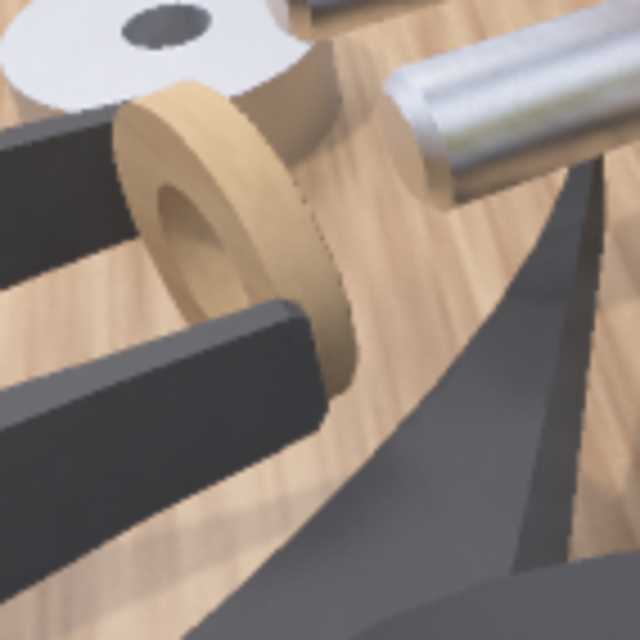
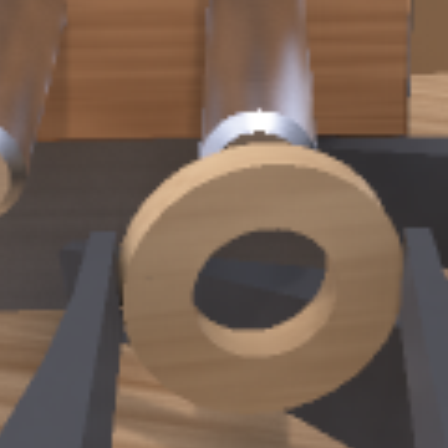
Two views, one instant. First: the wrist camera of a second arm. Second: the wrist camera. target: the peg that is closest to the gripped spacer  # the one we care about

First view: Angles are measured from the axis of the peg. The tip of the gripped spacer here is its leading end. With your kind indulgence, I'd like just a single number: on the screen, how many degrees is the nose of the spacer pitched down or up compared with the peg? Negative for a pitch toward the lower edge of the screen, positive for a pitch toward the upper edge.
+6°

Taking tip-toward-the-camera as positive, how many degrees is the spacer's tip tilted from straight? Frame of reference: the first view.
-8 degrees

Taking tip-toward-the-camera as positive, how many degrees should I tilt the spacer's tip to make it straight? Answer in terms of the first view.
8 degrees

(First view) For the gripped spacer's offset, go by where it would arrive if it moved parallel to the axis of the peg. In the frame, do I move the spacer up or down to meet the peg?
up

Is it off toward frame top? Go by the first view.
No

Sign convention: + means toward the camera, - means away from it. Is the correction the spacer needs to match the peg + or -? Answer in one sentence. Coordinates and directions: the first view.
The correction is +.

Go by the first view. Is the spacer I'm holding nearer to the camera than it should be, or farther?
It's farther than it should be.
